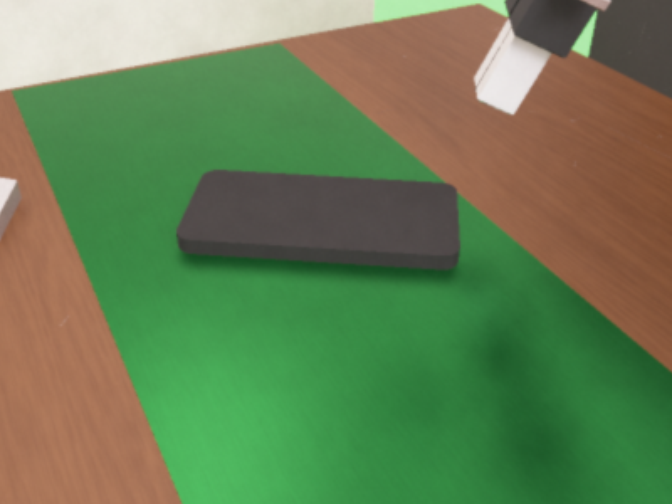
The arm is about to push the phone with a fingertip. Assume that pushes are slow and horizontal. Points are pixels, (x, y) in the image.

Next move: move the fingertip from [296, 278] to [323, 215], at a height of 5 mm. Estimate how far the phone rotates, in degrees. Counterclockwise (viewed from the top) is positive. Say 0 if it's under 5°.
0

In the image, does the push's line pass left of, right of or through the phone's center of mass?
Through it

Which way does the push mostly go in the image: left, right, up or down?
up
